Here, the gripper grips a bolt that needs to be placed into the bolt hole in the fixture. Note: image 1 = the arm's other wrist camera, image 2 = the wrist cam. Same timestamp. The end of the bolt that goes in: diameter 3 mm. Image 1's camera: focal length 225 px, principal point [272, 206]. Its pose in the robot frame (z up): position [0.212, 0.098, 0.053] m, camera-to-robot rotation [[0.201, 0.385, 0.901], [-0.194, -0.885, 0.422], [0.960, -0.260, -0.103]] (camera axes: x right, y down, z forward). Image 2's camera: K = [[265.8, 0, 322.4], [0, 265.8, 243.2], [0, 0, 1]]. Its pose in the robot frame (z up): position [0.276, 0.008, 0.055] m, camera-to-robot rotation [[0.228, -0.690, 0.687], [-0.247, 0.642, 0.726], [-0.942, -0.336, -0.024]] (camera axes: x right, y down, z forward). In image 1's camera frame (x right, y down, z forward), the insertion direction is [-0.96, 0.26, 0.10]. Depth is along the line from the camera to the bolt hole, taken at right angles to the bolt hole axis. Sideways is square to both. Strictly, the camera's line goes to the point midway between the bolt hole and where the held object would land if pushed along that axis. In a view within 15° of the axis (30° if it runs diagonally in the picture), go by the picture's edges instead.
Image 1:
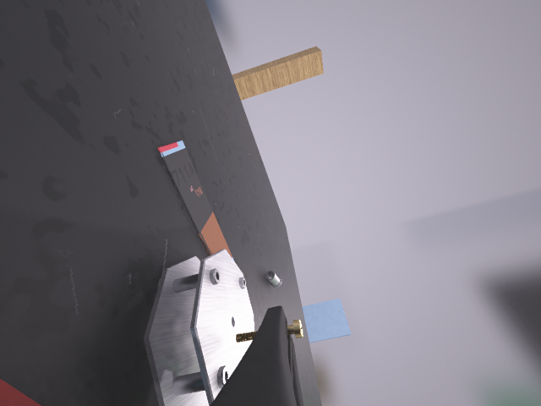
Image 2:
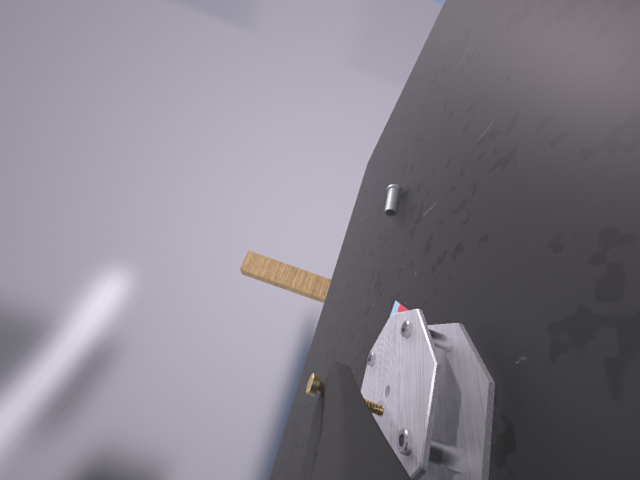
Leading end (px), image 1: [236, 338]
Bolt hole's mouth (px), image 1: [233, 321]
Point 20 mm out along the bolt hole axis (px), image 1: [281, 311]
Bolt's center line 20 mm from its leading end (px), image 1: [291, 329]
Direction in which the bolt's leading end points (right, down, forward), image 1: [-0.97, 0.21, 0.10]
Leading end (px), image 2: [382, 411]
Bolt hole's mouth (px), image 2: [387, 391]
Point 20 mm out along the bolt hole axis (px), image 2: [330, 372]
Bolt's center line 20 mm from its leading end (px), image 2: [319, 386]
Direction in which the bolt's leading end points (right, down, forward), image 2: [0.92, 0.38, 0.04]
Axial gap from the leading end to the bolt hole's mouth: 3.6 mm
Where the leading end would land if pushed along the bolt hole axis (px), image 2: [393, 415]
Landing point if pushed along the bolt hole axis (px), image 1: [227, 340]
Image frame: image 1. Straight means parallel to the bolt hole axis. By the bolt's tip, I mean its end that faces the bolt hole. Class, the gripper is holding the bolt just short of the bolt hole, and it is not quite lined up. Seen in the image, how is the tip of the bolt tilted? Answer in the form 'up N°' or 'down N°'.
up 3°
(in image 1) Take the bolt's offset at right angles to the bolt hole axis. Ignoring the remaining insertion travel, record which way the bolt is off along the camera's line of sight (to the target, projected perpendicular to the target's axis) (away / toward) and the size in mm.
Toward, 7.6 mm
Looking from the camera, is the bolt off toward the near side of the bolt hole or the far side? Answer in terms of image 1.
Near side
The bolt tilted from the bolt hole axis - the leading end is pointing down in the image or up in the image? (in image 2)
Down
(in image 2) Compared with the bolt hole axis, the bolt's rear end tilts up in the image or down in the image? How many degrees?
Up, 2°
